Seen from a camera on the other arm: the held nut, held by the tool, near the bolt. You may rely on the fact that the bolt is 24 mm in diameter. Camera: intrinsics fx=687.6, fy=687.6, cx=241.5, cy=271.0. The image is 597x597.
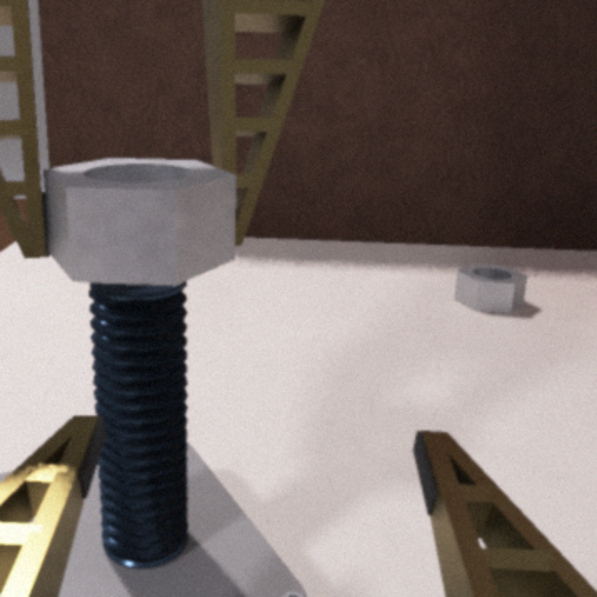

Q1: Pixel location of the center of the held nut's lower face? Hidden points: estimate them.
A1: (141,257)
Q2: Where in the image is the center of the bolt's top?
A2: (137,278)
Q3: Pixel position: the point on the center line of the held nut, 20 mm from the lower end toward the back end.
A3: (139,174)
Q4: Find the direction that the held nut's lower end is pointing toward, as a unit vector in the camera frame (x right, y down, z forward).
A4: [-0.02, 0.95, 0.31]
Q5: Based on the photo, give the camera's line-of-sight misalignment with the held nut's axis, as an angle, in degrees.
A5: 73°
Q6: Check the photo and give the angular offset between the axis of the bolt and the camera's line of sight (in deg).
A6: 72°
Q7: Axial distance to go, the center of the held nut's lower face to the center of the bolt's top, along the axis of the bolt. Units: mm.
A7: 5.4 mm
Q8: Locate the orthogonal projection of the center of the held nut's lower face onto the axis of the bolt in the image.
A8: (137,257)
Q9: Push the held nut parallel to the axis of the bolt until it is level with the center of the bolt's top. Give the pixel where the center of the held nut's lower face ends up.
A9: (142,279)
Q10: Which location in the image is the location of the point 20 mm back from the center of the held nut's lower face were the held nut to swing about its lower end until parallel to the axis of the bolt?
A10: (139,174)
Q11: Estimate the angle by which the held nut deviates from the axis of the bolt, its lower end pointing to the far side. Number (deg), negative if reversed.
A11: 0
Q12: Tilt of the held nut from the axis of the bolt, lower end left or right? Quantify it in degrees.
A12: 0°
